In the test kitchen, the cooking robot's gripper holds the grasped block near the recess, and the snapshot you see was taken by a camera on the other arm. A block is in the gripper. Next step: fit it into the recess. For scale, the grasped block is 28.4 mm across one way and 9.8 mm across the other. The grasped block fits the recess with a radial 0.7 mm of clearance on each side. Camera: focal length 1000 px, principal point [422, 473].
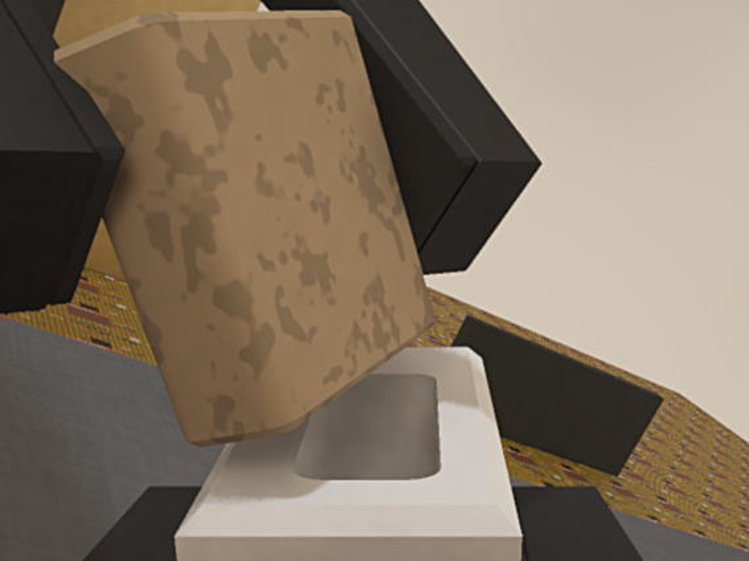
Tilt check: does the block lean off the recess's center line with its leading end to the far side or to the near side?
Near side

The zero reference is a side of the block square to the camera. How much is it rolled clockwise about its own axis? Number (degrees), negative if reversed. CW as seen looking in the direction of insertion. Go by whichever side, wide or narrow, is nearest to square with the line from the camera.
32

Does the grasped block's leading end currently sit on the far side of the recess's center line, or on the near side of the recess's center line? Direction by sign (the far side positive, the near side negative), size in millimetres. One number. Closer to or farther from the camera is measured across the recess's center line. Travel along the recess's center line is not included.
-4

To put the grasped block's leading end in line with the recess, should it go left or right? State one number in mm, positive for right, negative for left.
4

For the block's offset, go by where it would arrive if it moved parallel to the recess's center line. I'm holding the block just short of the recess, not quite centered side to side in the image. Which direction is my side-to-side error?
Leftward.

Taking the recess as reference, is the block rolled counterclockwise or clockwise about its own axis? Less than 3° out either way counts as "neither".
Clockwise

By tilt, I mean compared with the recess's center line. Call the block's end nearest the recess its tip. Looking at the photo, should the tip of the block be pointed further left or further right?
It should be pointed further left.

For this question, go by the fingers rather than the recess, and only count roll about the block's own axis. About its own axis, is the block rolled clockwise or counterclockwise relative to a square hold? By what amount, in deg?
Counterclockwise, 20°

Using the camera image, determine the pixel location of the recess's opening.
[374, 418]

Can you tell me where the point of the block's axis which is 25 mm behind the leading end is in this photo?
[224, 62]

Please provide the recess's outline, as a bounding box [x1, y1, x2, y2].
[294, 373, 441, 480]

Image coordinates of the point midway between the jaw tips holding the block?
[283, 228]

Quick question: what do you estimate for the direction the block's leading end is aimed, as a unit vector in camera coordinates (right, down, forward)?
[0.27, 0.91, 0.30]

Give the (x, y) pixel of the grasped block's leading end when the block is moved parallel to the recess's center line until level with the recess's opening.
[328, 432]

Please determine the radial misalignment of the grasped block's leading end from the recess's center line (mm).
5 mm
